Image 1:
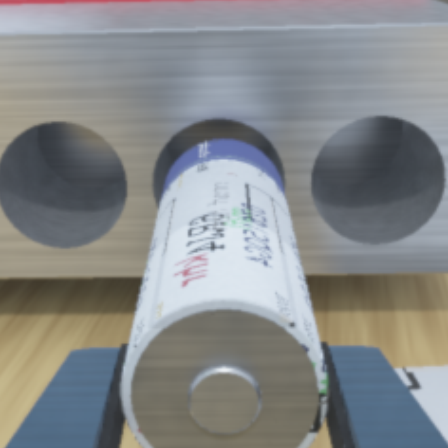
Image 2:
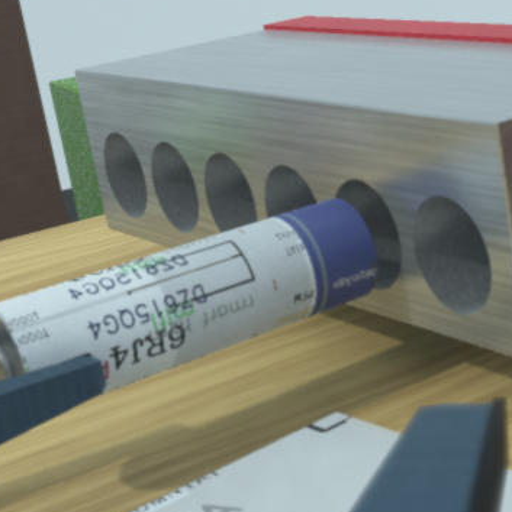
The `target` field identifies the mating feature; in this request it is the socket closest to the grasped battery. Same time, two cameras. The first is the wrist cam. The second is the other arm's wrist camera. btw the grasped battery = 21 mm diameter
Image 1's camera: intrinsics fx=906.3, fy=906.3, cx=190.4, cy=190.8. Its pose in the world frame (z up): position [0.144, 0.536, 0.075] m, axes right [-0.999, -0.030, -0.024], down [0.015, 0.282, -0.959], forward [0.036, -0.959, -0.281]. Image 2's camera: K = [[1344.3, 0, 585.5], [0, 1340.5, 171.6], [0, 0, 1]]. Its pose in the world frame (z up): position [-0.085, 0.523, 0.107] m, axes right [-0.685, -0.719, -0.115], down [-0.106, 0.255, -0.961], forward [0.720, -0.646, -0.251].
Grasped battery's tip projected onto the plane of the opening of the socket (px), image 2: (369, 239)
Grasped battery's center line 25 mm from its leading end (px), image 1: (223, 245)
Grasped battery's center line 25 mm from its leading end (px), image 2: (239, 284)
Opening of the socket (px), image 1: (218, 183)
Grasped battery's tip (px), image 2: (348, 247)
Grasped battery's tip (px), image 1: (223, 197)
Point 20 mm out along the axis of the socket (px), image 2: (282, 263)
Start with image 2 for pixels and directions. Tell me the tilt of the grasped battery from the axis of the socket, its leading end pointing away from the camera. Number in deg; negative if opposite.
0
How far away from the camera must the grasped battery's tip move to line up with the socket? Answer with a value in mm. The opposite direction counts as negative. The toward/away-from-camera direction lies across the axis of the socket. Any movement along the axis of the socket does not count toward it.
0.4
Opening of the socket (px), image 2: (366, 235)
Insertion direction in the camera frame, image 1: [0.03, -0.28, 0.96]
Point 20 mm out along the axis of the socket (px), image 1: (218, 218)
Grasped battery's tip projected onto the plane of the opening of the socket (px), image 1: (223, 189)
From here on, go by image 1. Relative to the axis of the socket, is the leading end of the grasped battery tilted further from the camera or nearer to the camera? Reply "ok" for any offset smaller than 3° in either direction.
ok
